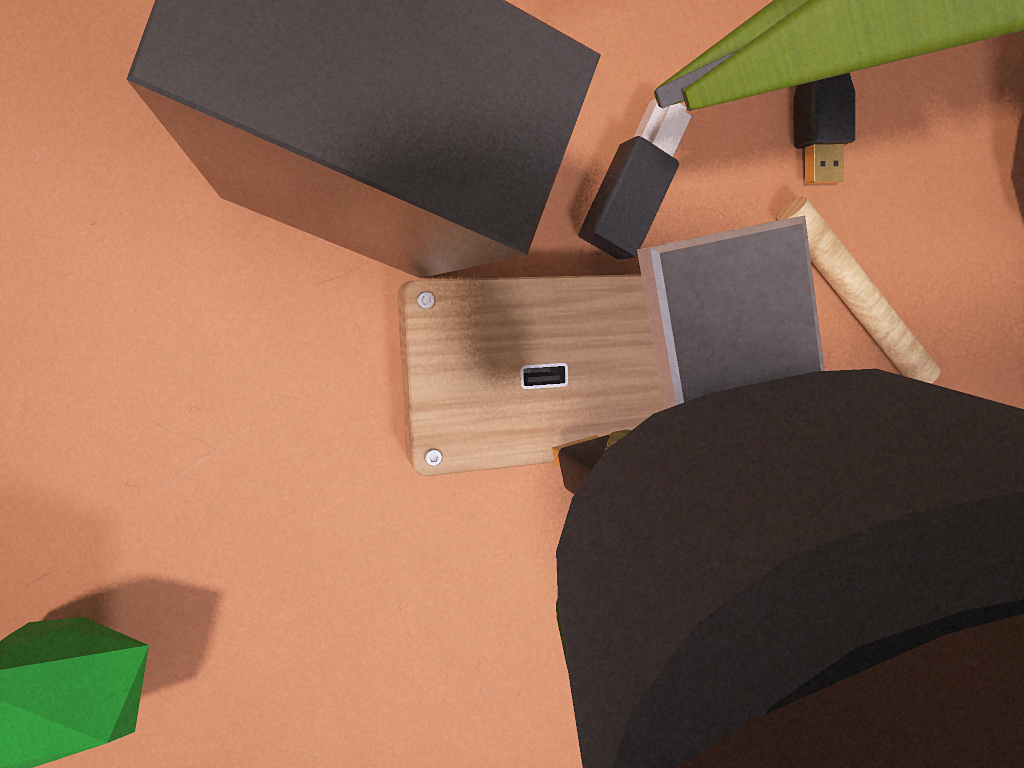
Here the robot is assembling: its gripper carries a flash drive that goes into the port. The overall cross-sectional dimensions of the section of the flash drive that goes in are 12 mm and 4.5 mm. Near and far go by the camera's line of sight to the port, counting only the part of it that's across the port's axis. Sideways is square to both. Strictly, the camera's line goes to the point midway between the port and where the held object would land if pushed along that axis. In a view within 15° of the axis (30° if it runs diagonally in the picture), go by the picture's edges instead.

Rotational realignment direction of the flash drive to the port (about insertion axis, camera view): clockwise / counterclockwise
clockwise
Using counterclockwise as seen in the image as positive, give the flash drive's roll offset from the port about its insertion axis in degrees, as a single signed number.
10
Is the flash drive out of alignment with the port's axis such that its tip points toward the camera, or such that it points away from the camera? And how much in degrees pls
1° away
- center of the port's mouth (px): [544, 375]
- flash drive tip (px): [575, 449]
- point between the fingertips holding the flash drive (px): [626, 470]
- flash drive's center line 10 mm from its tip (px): [591, 458]
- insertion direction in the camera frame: [-0.29, -0.11, 0.95]
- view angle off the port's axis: 21°
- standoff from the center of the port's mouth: 27.9 mm
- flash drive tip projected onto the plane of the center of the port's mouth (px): [538, 429]
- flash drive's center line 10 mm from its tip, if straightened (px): [591, 458]
